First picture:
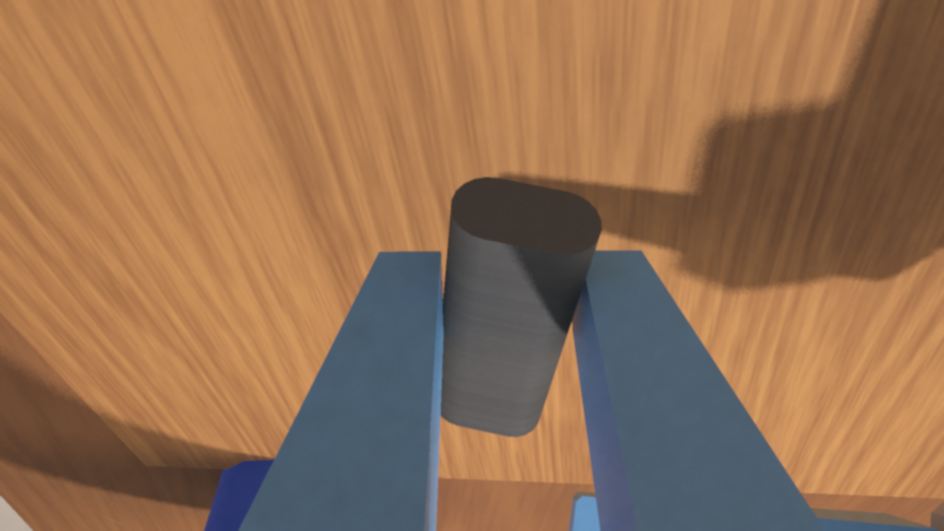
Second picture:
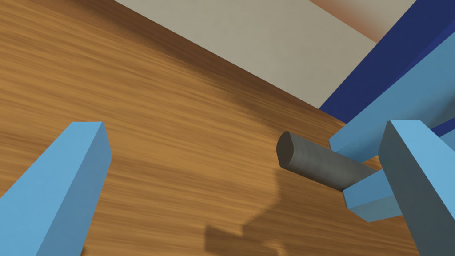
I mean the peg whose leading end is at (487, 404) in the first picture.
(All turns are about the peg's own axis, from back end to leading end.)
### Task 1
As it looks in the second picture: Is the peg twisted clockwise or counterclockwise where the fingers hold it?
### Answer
Counterclockwise
